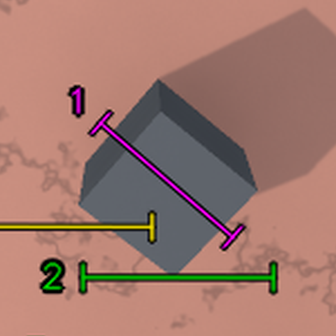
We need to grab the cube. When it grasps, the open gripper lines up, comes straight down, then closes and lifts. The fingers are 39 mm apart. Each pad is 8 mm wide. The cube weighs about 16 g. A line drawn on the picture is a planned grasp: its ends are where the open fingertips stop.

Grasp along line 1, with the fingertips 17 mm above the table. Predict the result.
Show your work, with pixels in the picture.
Open fingertips: [100, 123] and [232, 237]
Way in: clear.
The fingers overlap it by 10 mm from their tips.
Width at the pads: 26 mm
Once gripped, the pads press on it head-on.
Weight: about 16 g
Center of mass: [165, 176], 0 mm horizontally from the middle of where it's gripped
The pads can hold that.
Answer: It's held firmly, and lifts cleanly.
